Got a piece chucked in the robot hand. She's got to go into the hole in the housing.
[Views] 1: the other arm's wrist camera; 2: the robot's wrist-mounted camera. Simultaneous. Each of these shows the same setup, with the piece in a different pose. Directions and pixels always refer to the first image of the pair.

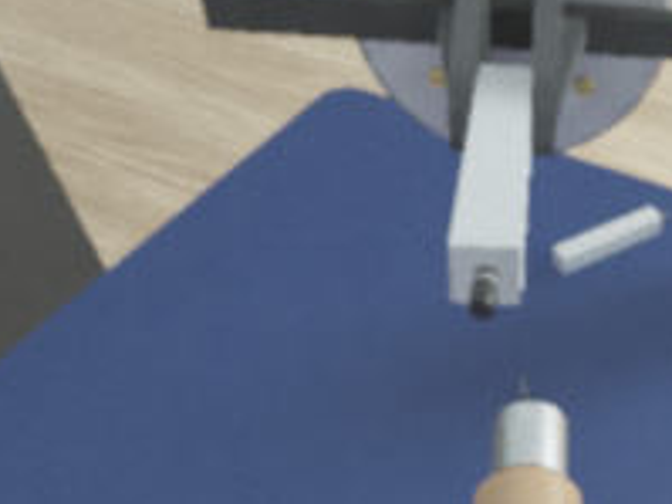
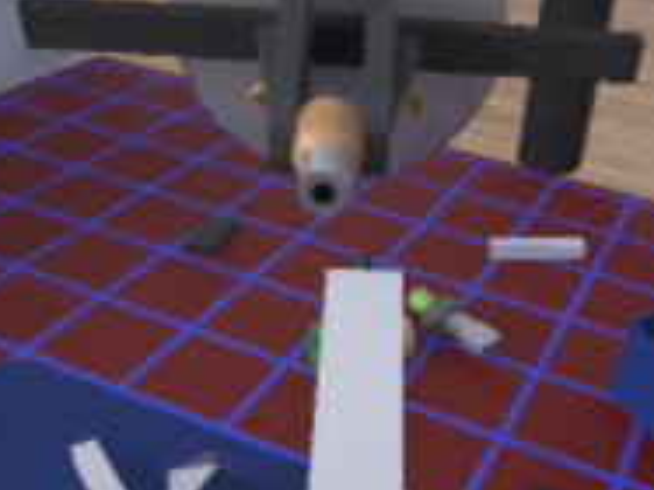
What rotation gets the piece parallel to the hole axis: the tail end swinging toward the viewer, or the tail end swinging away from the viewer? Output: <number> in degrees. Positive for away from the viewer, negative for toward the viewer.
-2
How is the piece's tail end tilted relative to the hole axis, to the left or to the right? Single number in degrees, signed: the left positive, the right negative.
0
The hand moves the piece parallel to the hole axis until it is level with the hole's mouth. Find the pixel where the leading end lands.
[470, 418]

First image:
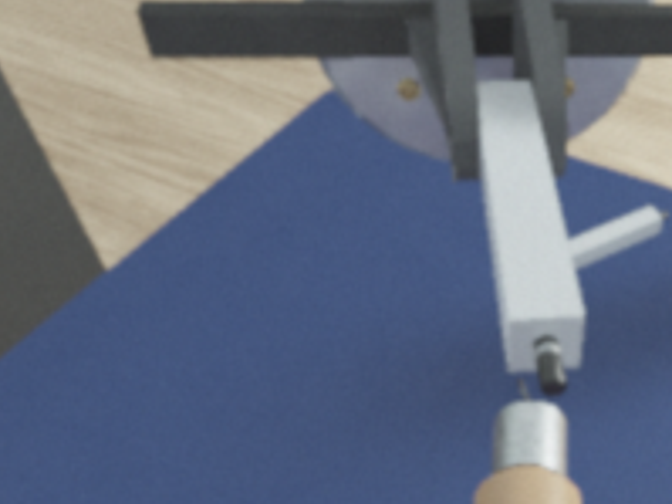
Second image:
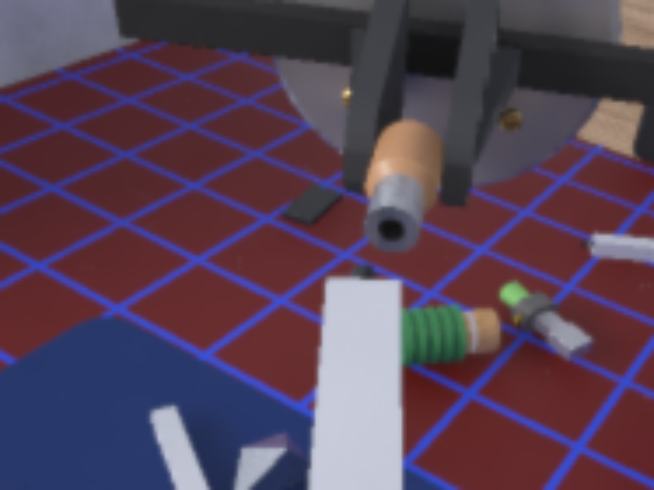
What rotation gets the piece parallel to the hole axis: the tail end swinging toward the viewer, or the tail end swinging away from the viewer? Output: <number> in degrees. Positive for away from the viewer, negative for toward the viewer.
3
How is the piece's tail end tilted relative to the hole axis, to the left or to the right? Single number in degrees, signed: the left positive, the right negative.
8
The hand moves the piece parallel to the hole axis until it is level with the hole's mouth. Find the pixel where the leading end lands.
[553, 437]

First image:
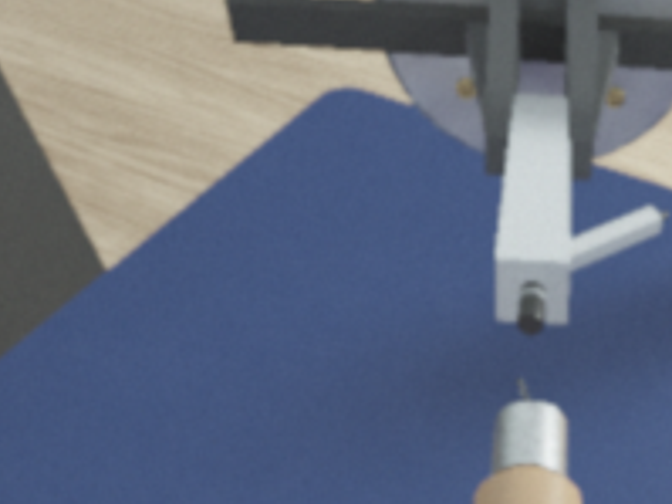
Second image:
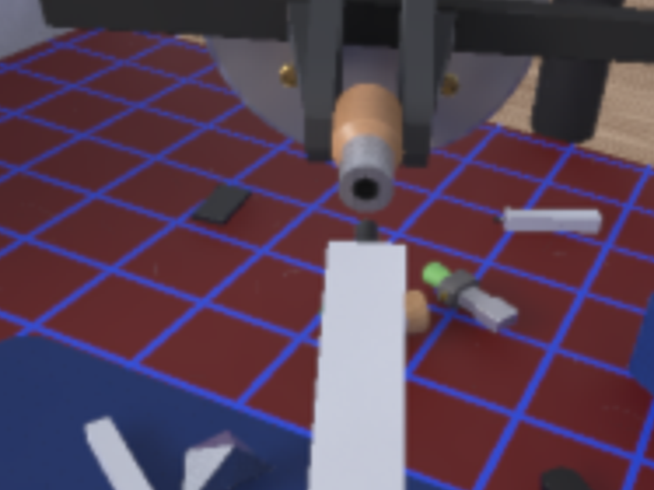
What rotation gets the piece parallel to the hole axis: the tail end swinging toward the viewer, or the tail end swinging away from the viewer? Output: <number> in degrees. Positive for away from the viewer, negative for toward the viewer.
-7
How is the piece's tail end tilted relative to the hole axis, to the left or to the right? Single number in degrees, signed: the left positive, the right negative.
0
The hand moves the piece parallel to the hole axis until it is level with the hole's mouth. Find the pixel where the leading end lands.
[527, 407]

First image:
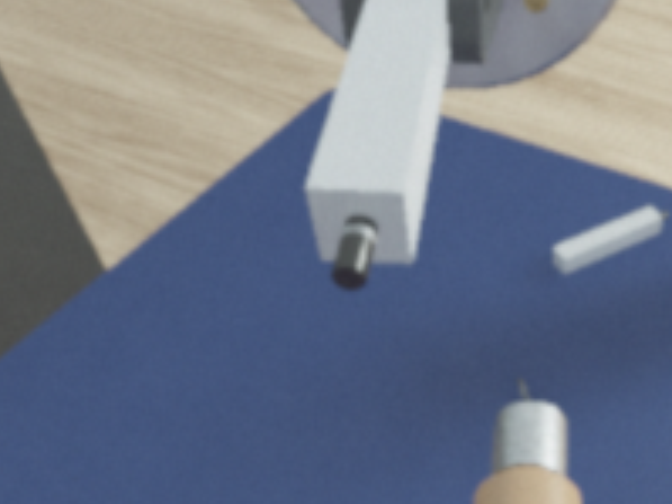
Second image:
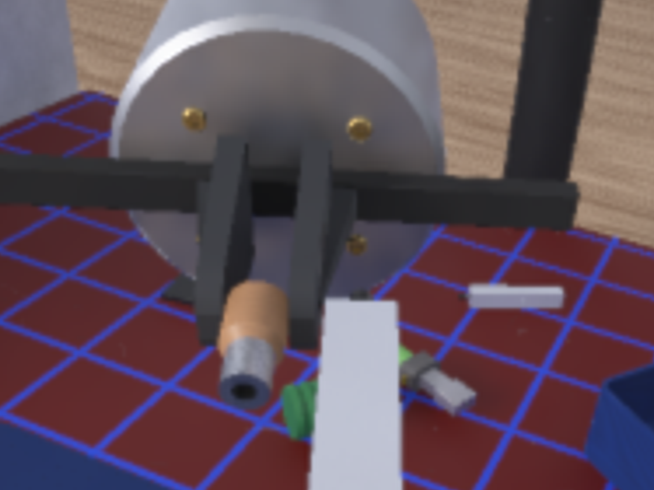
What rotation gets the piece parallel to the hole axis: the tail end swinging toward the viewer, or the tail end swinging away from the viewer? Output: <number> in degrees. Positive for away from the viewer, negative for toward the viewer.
5
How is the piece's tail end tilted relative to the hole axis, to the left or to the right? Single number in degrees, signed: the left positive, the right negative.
1
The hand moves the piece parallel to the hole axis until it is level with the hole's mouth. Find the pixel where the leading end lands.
[347, 282]
